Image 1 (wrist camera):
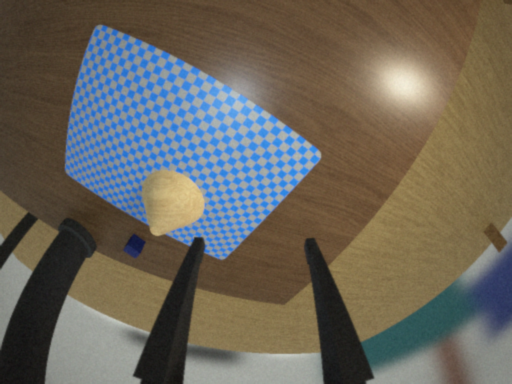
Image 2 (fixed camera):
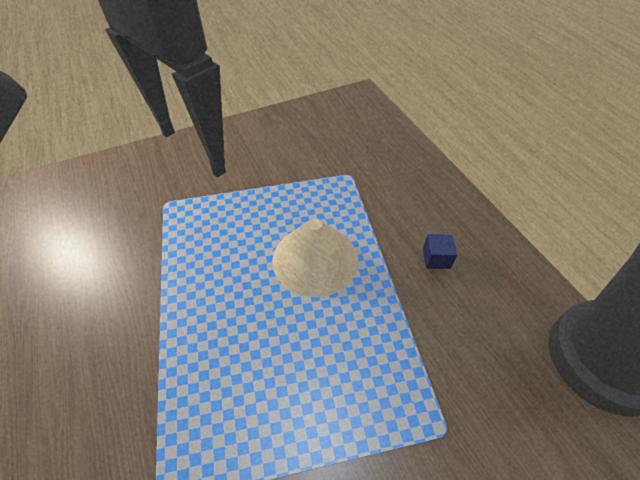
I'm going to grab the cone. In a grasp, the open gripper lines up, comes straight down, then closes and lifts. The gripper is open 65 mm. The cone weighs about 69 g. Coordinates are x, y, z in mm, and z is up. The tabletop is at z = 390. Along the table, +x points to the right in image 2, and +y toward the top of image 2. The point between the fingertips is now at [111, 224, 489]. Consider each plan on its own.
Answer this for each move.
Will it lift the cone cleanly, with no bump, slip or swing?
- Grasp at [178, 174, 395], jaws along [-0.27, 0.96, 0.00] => No.
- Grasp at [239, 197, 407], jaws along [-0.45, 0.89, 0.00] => No.
